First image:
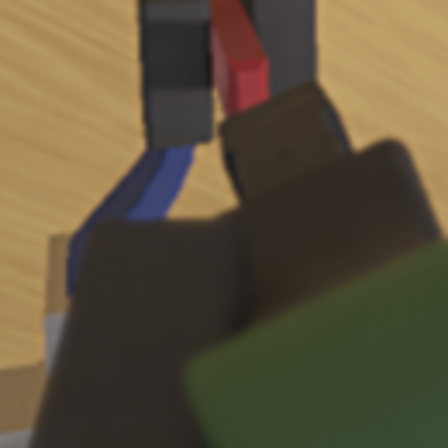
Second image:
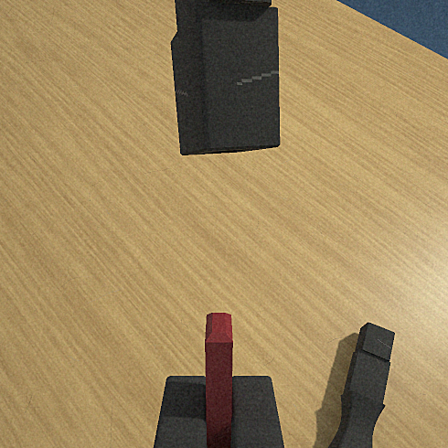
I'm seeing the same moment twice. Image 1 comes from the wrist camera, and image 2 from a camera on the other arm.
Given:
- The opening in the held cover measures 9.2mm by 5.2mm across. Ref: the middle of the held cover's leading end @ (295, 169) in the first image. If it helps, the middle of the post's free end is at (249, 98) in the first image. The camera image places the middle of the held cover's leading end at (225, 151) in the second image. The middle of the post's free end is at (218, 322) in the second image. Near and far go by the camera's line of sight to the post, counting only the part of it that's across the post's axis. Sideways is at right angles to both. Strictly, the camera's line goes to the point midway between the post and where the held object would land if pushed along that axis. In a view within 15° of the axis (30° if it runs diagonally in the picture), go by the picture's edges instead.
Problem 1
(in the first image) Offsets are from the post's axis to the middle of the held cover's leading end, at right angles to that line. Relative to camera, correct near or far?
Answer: Far

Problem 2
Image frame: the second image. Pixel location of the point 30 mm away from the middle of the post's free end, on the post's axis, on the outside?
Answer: (218, 145)

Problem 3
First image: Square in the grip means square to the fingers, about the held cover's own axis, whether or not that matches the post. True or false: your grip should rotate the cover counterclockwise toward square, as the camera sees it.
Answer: False

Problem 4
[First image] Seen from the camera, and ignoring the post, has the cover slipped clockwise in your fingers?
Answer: No

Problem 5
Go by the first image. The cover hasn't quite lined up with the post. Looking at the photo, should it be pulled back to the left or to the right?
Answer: It should be pulled back to the left.

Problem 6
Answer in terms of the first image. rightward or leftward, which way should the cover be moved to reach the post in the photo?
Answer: leftward

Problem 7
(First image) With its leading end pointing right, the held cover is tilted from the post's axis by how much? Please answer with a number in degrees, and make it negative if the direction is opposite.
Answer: 1

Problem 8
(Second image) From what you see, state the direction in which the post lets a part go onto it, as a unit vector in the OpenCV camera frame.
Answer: [0.00, 0.91, 0.41]

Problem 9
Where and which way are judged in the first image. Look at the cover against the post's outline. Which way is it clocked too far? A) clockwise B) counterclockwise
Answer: B

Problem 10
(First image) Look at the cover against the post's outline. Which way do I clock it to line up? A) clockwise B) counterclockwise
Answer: A

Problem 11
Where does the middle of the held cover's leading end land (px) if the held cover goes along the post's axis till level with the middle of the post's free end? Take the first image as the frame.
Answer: (257, 82)

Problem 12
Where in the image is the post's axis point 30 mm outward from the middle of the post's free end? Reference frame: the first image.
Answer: (286, 192)

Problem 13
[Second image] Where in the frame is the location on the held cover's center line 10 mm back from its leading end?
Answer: (221, 78)

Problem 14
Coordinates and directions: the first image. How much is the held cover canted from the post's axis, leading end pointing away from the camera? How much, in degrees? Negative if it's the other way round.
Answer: 9

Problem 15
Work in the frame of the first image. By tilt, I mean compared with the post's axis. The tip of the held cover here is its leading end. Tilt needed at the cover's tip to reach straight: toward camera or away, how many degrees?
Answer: Toward, 9°

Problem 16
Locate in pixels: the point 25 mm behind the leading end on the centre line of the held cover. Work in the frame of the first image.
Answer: (321, 237)

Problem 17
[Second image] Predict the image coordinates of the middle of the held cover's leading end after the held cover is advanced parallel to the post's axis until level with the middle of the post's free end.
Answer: (224, 316)
